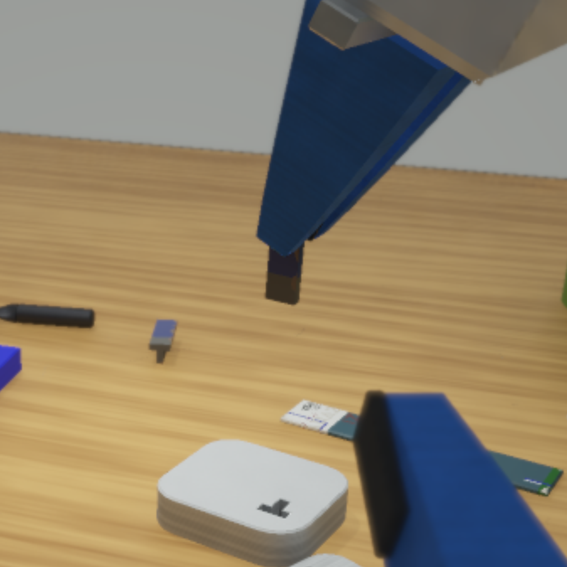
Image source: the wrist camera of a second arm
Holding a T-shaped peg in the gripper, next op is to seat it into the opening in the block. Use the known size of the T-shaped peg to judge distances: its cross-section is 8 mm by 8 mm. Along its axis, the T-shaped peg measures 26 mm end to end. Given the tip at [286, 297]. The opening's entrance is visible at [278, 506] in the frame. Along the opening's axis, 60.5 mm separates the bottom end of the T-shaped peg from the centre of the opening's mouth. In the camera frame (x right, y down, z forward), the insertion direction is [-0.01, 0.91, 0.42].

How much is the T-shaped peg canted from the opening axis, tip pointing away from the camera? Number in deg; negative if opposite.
2
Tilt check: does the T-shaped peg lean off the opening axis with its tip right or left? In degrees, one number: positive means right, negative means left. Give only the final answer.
-1
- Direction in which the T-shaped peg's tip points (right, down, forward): [-0.02, 0.89, 0.46]
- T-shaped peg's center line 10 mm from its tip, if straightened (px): [289, 258]
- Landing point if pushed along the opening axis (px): [272, 506]
